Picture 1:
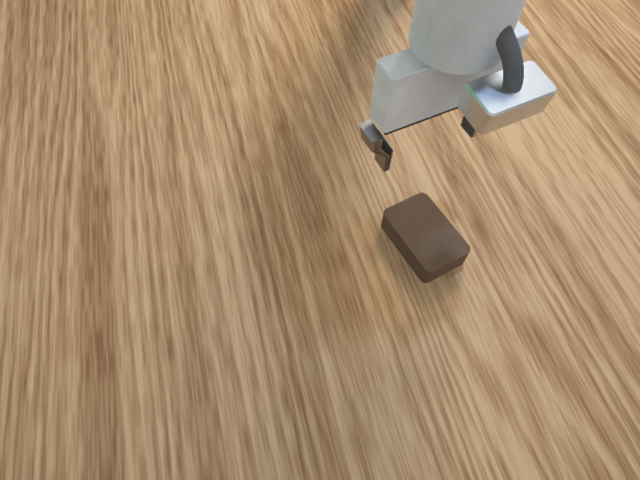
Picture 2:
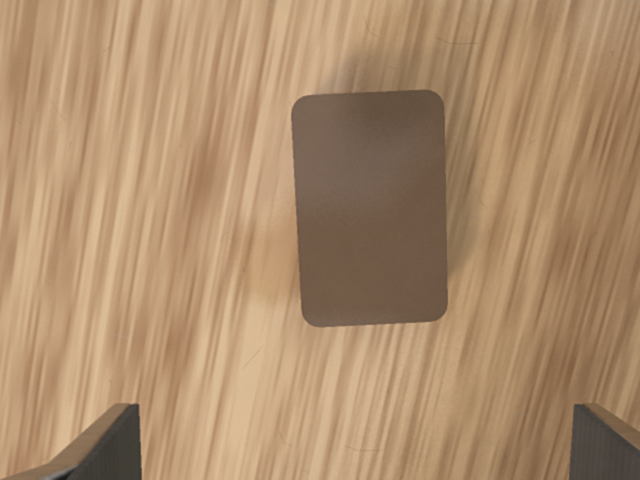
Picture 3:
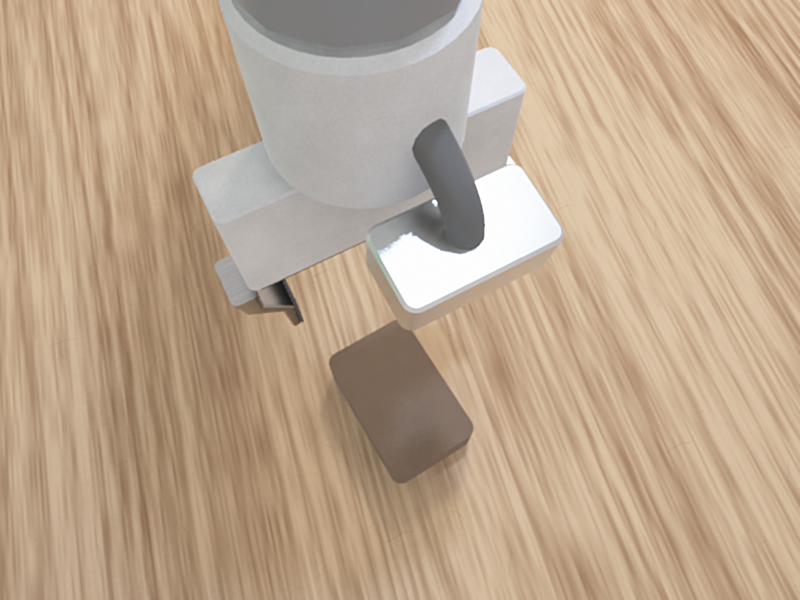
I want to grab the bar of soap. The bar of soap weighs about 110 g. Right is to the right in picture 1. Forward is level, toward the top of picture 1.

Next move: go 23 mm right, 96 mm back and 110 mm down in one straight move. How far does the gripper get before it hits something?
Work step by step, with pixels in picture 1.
Path of the gripper's tip: (425, 147) to (437, 283)
Height above the table: 104 mm to -6 mm
After 141 mm, a finger hits the table at (402, 301).
Answer: About 141 mm
